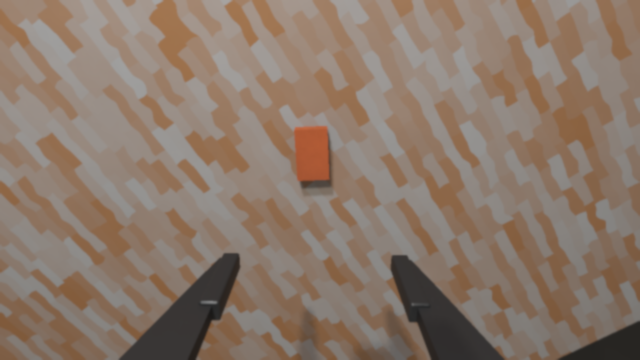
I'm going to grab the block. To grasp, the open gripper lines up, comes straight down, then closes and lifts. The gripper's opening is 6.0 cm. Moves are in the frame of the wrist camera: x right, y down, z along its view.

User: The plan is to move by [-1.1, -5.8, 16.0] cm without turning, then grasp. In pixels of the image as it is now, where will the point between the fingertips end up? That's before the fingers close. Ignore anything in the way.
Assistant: [304, 149]

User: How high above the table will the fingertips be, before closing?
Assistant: 0.2 cm

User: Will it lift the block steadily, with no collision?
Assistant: Yes.

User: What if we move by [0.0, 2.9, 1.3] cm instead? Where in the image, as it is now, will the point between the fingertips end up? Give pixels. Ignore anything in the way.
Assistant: [315, 320]

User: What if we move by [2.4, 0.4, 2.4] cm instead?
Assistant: [368, 258]

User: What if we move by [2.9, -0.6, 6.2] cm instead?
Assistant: [367, 225]

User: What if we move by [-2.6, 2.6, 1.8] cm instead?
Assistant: [259, 309]

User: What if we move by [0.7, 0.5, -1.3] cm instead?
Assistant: [335, 283]

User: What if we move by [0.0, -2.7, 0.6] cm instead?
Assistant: [315, 192]

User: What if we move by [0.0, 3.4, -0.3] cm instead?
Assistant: [315, 350]
